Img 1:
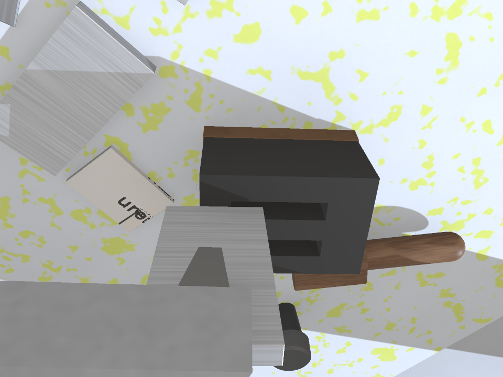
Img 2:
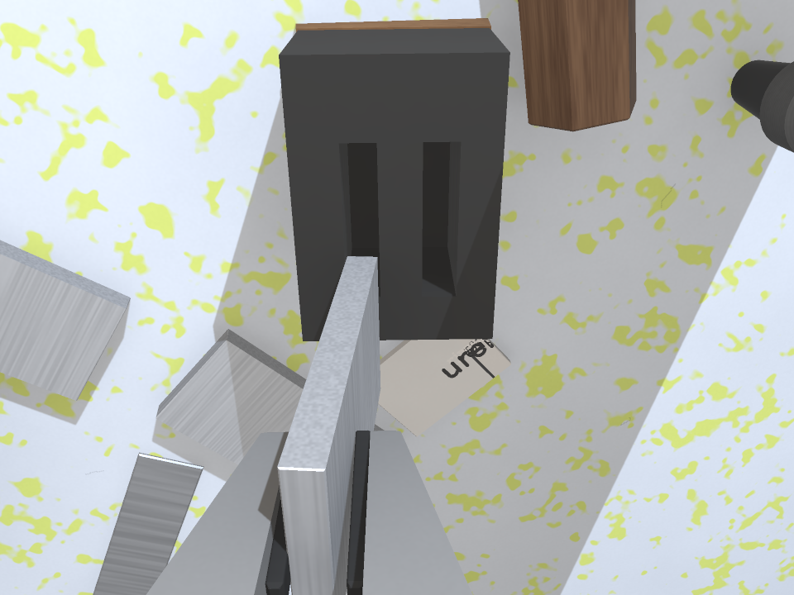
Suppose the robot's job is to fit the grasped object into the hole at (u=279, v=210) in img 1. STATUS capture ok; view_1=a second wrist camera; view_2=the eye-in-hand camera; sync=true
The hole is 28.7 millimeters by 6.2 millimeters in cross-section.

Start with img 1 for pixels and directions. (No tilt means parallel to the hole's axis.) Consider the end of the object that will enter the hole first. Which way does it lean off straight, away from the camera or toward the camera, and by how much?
Away from the camera, 5°

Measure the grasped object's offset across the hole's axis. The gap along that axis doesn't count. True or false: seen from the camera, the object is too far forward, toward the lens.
True

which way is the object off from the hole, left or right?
left

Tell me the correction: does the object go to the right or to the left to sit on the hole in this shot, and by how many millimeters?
To the right, 19.0 millimeters
